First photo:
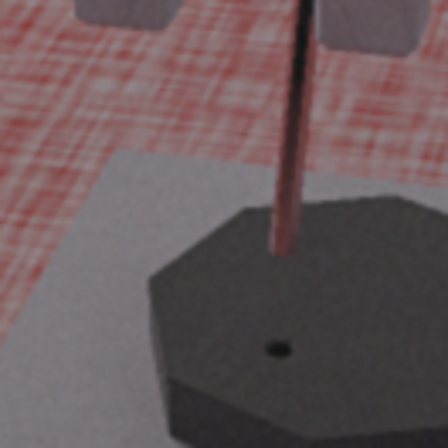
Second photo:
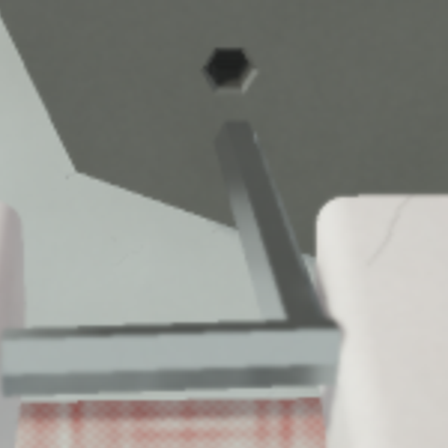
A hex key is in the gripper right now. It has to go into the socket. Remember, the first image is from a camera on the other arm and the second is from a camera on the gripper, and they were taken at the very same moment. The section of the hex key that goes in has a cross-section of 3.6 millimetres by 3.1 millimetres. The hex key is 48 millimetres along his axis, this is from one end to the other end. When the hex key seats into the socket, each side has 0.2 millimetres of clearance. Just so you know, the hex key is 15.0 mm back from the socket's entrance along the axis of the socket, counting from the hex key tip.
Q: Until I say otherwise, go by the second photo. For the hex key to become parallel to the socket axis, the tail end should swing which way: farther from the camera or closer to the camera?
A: farther

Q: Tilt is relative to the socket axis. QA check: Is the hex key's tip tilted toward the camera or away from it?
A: The tip is tilted 11° away from the camera.

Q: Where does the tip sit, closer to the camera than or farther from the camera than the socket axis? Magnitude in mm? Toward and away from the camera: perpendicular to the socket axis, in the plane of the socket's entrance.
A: closer, 0.7 mm

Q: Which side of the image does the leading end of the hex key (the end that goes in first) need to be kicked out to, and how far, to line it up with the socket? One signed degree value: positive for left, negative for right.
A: -3°

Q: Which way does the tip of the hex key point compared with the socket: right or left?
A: Left
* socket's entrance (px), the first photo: (280, 348)
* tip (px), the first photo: (282, 252)
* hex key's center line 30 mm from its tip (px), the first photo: (305, 26)
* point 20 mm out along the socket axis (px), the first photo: (280, 222)
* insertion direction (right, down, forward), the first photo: [0.02, 0.79, 0.62]
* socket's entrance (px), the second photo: (229, 70)
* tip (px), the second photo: (236, 140)
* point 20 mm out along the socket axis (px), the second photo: (238, 178)
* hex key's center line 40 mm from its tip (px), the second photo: (292, 313)
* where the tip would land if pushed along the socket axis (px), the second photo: (230, 62)
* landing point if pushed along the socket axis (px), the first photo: (281, 345)
